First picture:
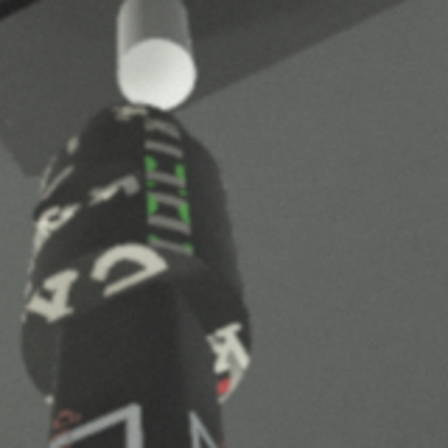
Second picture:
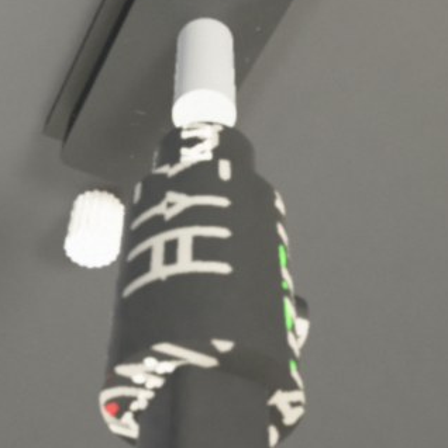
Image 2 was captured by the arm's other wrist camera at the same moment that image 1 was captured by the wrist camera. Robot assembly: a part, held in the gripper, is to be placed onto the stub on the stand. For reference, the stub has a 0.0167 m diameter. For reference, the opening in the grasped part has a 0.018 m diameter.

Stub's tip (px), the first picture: (156, 75)
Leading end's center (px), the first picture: (133, 156)
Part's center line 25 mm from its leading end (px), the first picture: (134, 219)
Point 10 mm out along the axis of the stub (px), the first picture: (157, 93)
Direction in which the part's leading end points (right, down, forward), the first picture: [-0.04, -0.44, 0.90]
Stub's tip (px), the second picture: (204, 115)
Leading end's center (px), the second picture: (205, 159)
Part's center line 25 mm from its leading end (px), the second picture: (204, 240)
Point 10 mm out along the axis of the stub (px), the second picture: (203, 139)
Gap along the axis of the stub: 27.1 mm
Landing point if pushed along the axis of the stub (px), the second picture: (206, 91)
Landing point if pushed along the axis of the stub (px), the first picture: (132, 100)
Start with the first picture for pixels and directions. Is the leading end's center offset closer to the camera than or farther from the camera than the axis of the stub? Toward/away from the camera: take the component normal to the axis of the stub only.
Farther
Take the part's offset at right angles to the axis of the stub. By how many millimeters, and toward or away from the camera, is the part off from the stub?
5.9 mm away from the camera.
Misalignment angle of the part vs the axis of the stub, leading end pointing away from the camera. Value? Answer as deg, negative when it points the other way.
0
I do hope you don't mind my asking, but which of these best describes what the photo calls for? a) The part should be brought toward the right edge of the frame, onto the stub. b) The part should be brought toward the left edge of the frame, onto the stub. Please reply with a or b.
a
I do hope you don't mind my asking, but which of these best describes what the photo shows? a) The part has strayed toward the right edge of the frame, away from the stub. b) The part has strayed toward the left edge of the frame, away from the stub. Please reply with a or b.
b
